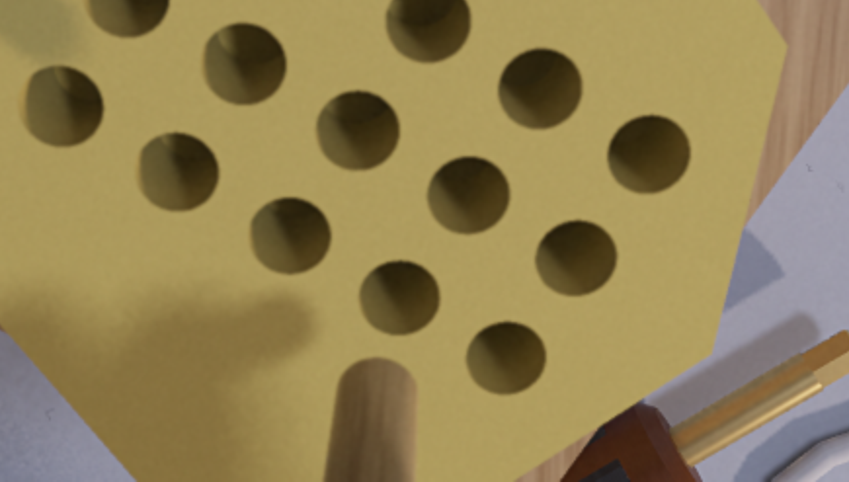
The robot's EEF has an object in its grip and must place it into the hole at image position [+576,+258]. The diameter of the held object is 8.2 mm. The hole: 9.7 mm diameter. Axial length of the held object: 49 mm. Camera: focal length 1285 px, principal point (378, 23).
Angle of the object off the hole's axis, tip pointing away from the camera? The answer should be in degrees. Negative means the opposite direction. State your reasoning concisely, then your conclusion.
If it were straight, the object would be seen about 30° from end-on
It's seen about 31° from end-on
Its tail end leans 31 - 30 = 1° farther from the camera, so its tip points closer to the camera
So: -1

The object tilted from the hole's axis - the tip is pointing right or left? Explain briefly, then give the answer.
Tip at (377, 391)
10 mm back along its center line: (372, 449)
If it were straight, that would be at (379, 446)
The difference has a component of 7.8 px left
At about 10.79 px/mm, that's 7.8 / 10.79 = 0.7 mm
Its tail end leans asin(0.7 / 10) = 4° that way, so its tip points right
So: right
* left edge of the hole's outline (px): (535, 267)
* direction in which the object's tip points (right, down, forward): [0.05, -0.26, 0.96]

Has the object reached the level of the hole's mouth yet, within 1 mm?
no
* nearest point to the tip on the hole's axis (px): (614, 350)
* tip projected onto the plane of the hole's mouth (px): (373, 293)
